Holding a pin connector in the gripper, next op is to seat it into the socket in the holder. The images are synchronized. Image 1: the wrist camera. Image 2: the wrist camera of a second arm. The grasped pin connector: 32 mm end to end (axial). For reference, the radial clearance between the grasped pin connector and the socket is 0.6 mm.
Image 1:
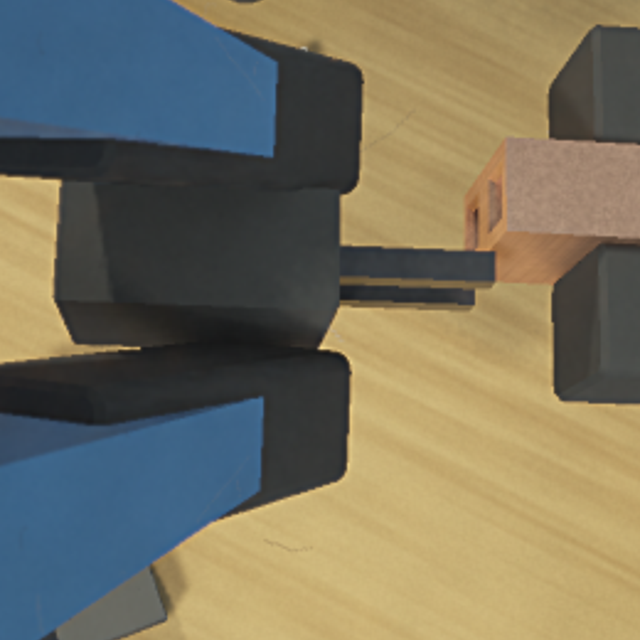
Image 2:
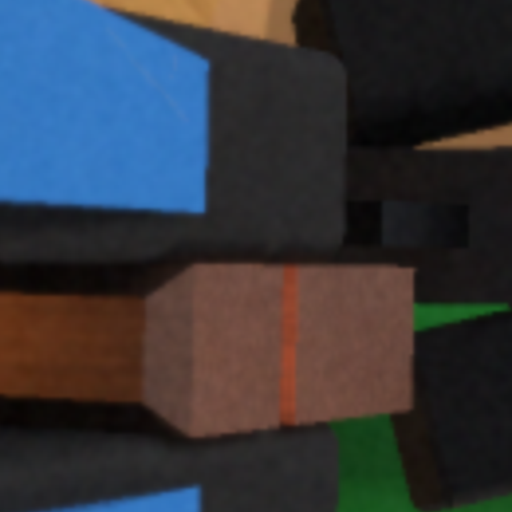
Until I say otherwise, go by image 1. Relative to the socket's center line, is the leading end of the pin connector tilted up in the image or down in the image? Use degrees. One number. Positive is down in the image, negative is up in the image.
-1
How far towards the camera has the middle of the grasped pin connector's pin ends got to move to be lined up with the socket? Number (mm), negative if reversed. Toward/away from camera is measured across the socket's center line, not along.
-2.0
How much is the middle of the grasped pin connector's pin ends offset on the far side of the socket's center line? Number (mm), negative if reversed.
-2.0
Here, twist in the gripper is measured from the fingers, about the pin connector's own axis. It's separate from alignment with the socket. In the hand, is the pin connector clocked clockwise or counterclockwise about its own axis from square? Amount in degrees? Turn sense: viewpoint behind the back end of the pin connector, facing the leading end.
Counterclockwise, 16°
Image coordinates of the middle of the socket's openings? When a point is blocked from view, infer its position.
(483, 212)
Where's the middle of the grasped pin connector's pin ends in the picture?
(481, 282)
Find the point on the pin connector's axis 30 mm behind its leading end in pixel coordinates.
(96, 267)
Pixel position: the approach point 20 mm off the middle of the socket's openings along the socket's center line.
(233, 198)
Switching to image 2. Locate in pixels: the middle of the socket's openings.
(280, 333)
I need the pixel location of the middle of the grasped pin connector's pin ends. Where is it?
(291, 223)
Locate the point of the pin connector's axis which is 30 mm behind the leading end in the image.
(497, 229)
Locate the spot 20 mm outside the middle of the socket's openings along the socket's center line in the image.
(433, 326)
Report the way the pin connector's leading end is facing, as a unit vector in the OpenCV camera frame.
[-0.44, 0.03, -0.90]
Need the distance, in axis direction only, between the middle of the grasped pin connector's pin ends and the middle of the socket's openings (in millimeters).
0.2 mm
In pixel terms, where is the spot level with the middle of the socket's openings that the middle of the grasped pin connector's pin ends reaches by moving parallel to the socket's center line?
(289, 222)
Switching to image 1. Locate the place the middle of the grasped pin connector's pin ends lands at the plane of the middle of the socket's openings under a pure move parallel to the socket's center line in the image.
(484, 282)
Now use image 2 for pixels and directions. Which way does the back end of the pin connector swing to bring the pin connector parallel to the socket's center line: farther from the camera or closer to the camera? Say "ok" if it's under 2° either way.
ok
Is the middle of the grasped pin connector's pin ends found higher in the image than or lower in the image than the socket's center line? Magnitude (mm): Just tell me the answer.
Higher, 5.8 mm
